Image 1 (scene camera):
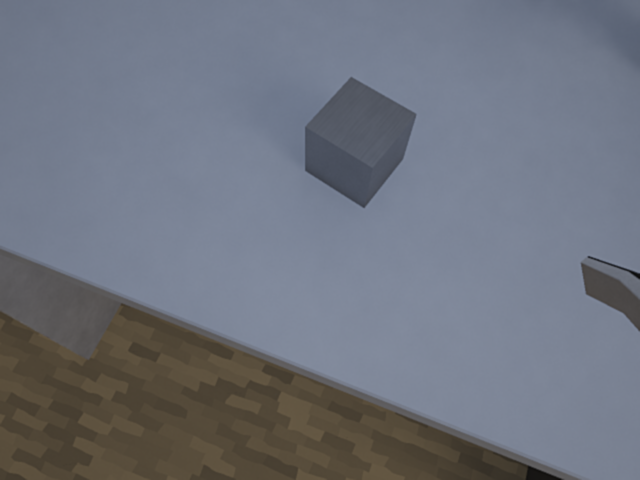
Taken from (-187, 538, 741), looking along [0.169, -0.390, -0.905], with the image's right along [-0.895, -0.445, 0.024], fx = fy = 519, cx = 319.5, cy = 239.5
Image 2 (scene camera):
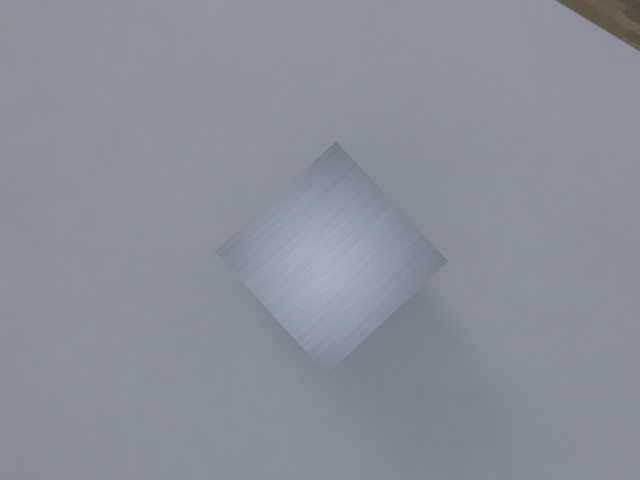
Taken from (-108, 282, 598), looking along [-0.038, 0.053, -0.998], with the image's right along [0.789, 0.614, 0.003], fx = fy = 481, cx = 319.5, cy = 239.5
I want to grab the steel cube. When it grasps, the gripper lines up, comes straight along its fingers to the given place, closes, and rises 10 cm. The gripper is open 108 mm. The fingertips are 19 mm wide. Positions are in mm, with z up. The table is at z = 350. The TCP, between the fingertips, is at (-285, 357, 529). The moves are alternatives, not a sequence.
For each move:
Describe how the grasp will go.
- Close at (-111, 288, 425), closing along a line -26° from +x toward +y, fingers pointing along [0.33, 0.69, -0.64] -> The fingers miss it, and close on air.
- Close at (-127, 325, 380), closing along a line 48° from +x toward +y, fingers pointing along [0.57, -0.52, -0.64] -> It slips out as the fingers close.
